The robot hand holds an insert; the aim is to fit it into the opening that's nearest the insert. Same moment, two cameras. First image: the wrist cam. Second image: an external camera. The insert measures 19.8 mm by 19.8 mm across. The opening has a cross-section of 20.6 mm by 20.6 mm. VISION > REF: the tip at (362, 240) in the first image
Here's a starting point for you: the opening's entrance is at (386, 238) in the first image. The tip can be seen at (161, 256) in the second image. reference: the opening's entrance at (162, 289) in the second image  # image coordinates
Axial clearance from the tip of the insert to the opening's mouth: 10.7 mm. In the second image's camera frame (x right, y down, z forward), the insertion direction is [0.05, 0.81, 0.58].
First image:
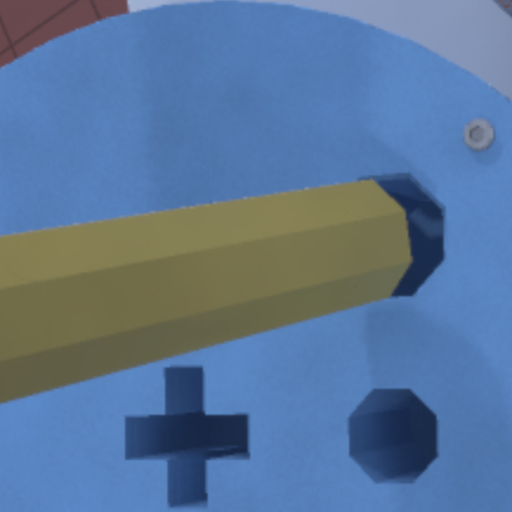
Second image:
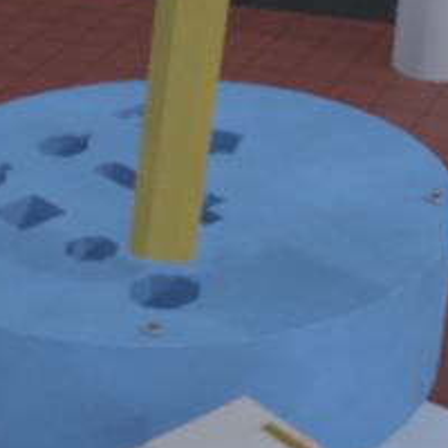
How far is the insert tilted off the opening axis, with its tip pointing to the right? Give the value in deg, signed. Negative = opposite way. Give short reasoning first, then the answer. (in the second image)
Tip at (161, 256)
50 mm back along its center line: (182, 84)
If it were straight, that would be at (160, 96)
The difference has a component of 22.0 px to the right
At about 3.58 px/mm, that's 22.0 / 3.58 = 6.1 mm
Its tail end leans asin(6.1 / 50) = 7° that way, so its tip points to the left
Answer: -7
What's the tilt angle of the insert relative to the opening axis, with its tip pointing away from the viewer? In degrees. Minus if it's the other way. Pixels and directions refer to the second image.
-20
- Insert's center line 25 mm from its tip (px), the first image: (259, 262)
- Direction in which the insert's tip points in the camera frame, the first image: [0.64, -0.18, 0.74]
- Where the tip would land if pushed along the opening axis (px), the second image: (161, 287)
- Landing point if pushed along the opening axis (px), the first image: (384, 245)
